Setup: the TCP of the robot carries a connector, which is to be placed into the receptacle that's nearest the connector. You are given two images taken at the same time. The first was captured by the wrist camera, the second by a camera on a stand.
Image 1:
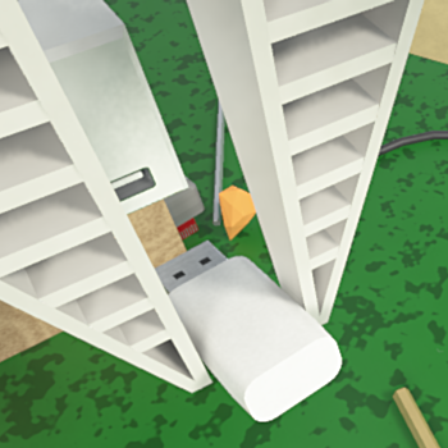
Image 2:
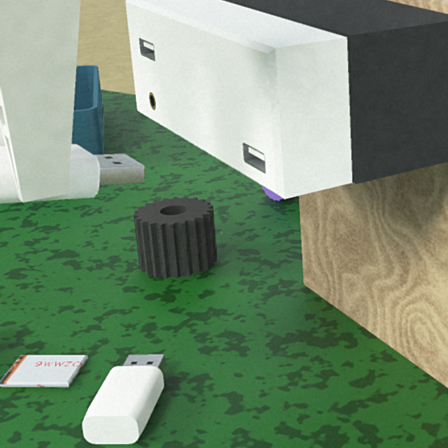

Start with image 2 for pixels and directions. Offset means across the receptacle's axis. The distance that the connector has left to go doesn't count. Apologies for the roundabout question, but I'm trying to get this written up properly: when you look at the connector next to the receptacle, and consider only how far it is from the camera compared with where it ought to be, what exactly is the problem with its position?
It's too close to the camera
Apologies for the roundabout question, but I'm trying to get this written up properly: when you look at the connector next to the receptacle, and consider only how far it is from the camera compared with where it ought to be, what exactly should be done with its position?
Move it farther from the camera
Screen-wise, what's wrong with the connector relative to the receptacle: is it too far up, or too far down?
It's too far up on the screen.
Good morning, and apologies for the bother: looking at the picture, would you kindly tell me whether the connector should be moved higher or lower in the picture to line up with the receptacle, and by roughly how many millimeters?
Lower, by 4 mm
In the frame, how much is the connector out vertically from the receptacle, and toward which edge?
4 mm, toward the top edge
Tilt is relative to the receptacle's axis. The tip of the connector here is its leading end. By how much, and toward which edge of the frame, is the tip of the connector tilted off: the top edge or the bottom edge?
8° toward the bottom edge
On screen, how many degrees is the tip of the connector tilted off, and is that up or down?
8°, down
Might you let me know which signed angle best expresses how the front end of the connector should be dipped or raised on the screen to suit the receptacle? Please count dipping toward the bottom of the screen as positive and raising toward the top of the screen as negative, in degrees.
-8°
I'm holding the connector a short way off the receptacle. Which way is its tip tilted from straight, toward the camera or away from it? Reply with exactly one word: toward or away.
away
